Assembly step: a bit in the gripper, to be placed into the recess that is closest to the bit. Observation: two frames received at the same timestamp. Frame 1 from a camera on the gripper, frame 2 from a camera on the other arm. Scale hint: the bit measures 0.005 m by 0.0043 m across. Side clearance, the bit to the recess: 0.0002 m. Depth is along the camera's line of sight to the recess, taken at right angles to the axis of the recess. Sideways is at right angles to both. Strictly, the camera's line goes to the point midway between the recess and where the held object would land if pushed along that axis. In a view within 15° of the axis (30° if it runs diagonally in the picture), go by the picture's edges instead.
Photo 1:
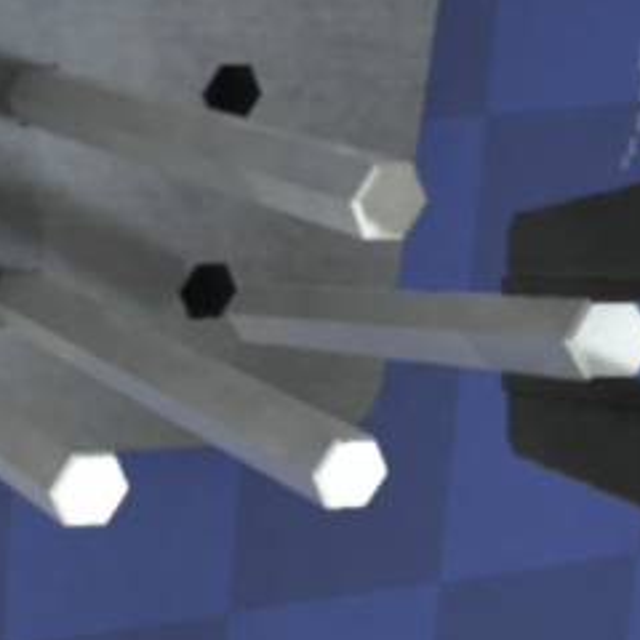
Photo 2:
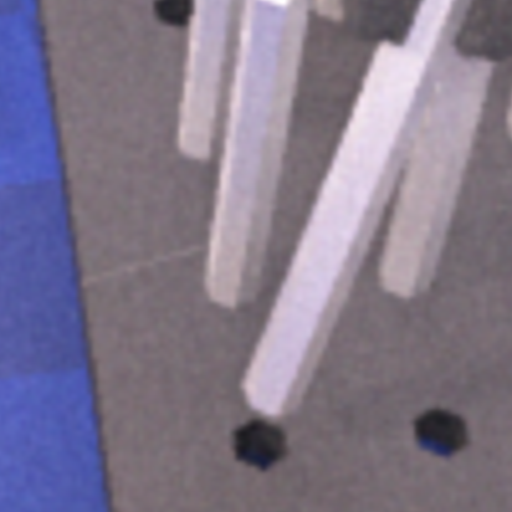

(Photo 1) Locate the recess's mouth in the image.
(208, 291)

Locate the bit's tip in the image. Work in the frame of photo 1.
(256, 313)

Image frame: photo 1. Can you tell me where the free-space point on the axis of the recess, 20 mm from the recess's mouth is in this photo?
(372, 362)

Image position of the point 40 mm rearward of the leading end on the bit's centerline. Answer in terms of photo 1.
(547, 335)

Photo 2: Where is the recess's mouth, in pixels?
(260, 443)

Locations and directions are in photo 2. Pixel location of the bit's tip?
(269, 399)

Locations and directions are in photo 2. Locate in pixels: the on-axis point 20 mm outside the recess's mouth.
(288, 310)

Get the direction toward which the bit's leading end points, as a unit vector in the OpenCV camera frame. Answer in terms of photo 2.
[-0.18, 0.66, 0.73]

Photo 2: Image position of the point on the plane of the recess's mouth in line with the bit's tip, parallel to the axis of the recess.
(259, 442)

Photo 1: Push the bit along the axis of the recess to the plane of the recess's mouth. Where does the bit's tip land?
(206, 291)

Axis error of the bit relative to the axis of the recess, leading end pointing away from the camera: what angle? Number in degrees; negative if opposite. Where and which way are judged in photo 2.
-17

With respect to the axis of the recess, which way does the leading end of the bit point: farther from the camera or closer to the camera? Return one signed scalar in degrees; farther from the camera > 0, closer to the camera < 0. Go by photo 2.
-17

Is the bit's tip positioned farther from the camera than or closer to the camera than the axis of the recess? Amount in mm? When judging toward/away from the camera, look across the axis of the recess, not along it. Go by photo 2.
0 mm
